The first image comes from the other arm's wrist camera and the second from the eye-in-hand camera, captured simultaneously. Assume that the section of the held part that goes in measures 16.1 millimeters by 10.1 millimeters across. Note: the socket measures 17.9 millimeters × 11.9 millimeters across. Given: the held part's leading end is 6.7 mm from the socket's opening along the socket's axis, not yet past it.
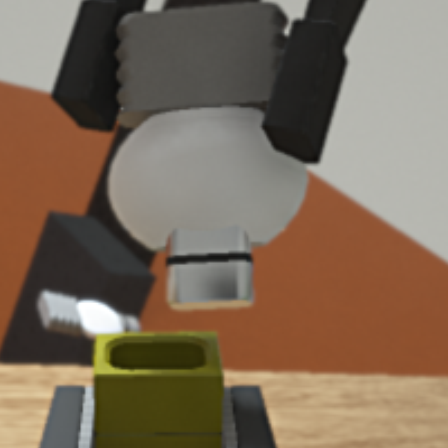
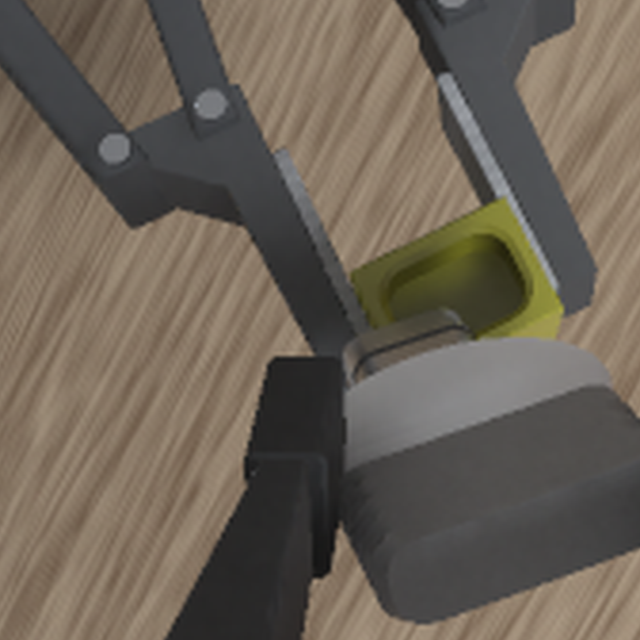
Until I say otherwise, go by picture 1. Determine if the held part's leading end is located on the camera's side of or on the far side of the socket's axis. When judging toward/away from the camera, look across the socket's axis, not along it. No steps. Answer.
Far side

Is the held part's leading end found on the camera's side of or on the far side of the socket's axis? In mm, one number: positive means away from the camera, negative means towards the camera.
7
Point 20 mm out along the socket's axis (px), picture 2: (456, 256)

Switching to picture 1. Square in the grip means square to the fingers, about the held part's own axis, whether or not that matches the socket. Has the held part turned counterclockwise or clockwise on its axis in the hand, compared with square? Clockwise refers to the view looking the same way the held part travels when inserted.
Counterclockwise

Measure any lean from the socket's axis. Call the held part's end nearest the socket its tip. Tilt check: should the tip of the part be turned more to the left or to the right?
left

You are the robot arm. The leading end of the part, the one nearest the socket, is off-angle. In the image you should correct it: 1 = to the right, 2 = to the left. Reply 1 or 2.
2
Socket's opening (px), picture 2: (456, 290)
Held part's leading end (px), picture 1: (211, 305)
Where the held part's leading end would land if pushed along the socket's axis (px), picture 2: (407, 364)
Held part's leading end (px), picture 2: (405, 356)
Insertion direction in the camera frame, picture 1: [0.00, 0.90, 0.44]
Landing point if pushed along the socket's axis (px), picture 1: (210, 337)
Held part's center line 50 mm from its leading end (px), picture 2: (519, 515)

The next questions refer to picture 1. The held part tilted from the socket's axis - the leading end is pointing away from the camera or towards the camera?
Towards

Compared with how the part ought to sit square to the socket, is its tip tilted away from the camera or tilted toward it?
Toward it
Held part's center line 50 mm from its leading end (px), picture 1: (202, 50)

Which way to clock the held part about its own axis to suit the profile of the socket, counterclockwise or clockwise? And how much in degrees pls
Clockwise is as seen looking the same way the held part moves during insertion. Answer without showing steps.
Counterclockwise, 8.3 degrees
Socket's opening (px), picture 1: (157, 352)
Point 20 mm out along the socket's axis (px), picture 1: (157, 251)

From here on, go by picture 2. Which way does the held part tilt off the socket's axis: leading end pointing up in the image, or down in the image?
Up
